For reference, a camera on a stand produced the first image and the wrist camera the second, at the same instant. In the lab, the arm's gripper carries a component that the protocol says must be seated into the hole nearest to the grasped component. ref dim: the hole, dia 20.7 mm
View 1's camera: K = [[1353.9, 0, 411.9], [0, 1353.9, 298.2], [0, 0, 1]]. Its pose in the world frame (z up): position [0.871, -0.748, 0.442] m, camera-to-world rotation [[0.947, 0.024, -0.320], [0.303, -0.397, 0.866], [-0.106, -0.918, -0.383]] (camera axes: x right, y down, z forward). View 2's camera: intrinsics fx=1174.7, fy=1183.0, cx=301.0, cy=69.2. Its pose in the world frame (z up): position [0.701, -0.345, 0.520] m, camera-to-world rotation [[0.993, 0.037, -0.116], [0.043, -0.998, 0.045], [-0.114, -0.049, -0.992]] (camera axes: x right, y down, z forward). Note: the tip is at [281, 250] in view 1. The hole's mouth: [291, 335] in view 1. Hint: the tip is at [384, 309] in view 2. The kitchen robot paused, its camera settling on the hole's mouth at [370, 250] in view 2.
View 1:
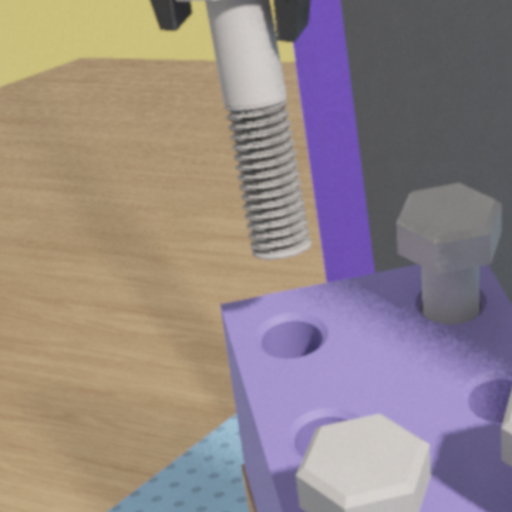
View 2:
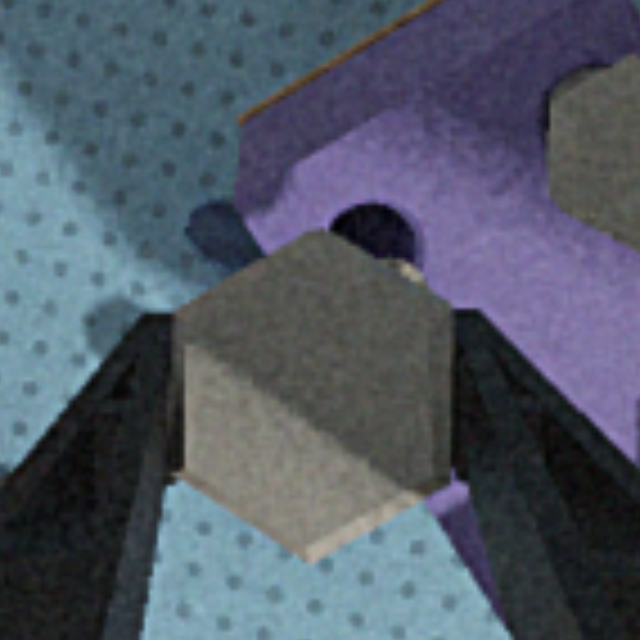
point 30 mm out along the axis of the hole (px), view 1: [283, 262]
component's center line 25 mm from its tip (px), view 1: [268, 174]
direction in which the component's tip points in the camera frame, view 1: [0.14, 0.94, 0.33]
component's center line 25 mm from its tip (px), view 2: [371, 324]
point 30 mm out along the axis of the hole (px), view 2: [382, 301]
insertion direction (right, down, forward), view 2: [-0.02, -0.18, 0.98]
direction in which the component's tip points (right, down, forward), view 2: [0.16, 0.10, 0.98]
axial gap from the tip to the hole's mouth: 0.0347 m
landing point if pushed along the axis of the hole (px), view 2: [369, 249]
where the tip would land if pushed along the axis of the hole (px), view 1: [291, 334]
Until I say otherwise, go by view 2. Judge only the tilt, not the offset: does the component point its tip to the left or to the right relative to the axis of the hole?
right
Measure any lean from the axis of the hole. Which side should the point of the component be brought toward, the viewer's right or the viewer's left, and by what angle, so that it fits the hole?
The viewer's left, 6°
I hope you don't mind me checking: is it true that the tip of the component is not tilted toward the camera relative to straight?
Yes
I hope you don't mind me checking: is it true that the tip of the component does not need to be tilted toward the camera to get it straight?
No
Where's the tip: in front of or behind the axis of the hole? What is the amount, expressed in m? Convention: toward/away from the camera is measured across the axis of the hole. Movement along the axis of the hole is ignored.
in front, 0.0003 m
